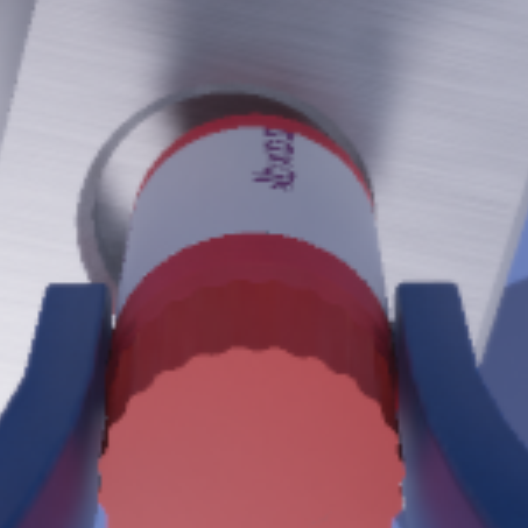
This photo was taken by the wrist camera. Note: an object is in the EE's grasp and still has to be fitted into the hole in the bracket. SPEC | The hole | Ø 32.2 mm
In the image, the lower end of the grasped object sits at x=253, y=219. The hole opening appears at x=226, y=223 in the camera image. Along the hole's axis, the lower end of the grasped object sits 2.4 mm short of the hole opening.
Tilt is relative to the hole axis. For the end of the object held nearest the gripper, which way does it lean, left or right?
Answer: left

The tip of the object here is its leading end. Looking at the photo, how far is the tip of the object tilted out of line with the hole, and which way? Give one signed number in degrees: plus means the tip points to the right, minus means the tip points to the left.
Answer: 3°

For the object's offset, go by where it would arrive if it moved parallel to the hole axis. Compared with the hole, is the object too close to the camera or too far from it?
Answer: Too close

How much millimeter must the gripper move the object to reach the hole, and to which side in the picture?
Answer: 3 mm to the left

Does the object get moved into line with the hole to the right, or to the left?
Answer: left

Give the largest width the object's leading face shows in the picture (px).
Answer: 207 px

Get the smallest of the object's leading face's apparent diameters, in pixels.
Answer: 188 px

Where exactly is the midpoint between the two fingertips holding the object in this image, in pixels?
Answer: x=252, y=342

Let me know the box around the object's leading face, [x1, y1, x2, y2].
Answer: [149, 123, 356, 312]

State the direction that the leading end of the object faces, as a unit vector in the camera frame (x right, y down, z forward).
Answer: [-0.03, -0.25, 0.97]

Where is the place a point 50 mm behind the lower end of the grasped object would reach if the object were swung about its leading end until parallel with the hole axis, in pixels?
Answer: x=284, y=471

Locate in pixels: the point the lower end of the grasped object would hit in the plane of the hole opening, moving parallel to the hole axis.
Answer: x=252, y=210

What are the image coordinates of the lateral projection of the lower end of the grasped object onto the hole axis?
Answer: x=227, y=232

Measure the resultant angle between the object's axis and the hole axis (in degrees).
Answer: 3°
